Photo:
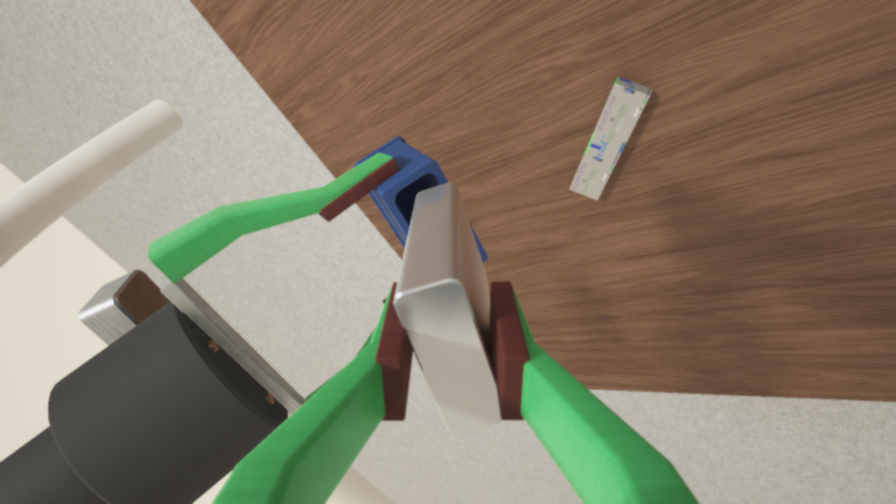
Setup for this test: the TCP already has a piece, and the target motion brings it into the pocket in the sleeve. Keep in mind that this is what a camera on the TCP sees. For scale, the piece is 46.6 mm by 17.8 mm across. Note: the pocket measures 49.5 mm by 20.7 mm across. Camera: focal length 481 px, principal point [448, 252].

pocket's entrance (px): [439, 229]
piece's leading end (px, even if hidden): [452, 237]
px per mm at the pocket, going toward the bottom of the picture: 2.1
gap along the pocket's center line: 0.97 cm
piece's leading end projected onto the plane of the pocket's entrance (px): [444, 229]
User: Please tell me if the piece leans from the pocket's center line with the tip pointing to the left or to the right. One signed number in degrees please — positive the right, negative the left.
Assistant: 22
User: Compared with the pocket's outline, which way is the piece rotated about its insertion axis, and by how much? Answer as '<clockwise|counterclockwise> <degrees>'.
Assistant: clockwise 10
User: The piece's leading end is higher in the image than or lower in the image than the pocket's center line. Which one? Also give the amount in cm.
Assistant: 0.08 cm lower
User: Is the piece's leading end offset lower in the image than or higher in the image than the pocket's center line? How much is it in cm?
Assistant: 0.08 cm lower
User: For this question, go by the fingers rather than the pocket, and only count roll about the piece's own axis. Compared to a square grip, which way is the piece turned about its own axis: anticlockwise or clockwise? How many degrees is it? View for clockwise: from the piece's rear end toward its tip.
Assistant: 17° anticlockwise
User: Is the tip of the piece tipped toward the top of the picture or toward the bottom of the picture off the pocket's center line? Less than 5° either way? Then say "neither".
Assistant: neither
